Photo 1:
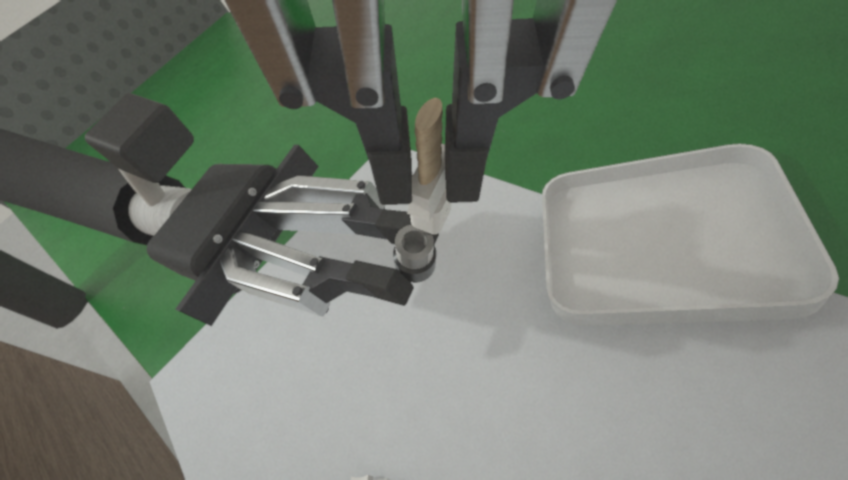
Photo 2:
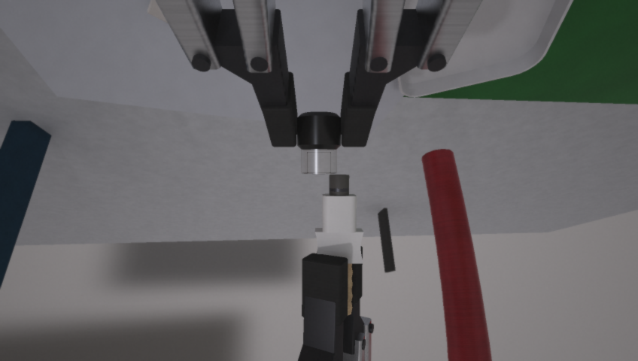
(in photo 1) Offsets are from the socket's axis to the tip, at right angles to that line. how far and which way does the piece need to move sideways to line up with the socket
6.7 mm left

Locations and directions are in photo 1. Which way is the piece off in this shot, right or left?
It's off to the right.

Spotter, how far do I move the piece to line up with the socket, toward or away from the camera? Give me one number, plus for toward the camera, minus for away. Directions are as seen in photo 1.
+6.5 mm

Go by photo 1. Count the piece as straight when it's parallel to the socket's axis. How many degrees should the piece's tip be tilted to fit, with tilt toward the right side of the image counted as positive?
-2°

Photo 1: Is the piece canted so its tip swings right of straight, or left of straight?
Right

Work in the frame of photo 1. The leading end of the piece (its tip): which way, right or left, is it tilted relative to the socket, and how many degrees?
Right, 2°
